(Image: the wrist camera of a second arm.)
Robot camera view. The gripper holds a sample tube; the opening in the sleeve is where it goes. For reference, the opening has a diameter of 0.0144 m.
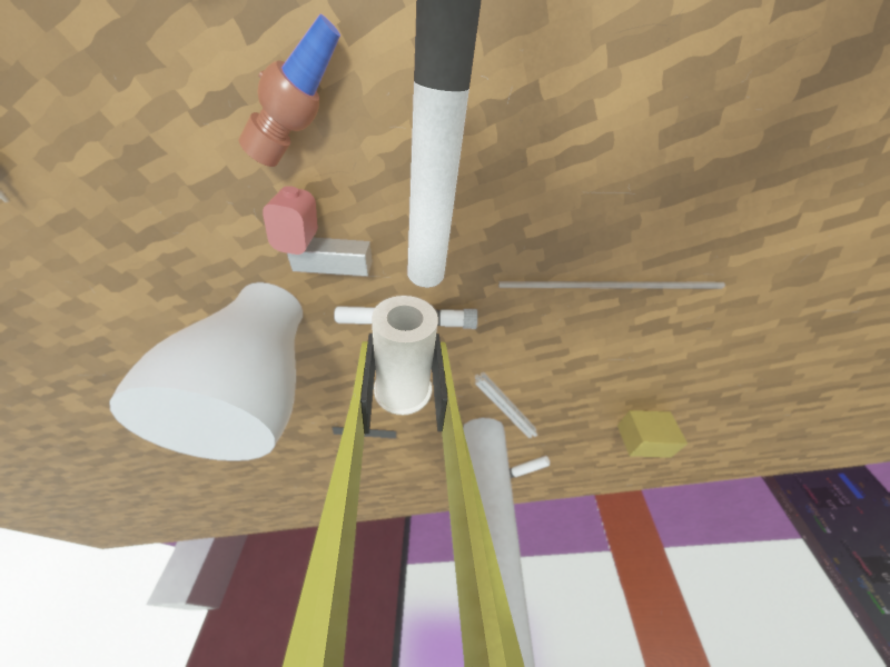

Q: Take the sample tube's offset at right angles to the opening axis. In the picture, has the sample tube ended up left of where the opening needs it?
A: No

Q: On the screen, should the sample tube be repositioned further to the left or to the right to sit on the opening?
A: It should be repositioned further to the left.

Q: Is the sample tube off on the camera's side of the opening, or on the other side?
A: the camera's side

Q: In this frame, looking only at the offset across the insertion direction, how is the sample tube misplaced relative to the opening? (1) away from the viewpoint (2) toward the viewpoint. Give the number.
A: 2

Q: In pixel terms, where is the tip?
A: [425, 276]

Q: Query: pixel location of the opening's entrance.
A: [405, 317]

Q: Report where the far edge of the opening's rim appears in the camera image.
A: [406, 305]

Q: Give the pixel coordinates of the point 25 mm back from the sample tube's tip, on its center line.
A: [431, 207]

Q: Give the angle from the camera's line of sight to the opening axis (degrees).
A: 44.9°

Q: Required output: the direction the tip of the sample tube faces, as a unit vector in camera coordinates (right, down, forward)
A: [-0.11, 0.67, 0.73]

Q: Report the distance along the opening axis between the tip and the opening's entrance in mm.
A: 22 mm

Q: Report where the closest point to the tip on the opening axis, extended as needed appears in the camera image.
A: [406, 272]

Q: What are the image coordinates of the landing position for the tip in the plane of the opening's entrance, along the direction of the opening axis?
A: [421, 321]

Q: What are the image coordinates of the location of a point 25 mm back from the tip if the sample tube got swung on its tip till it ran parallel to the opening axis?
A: [431, 207]
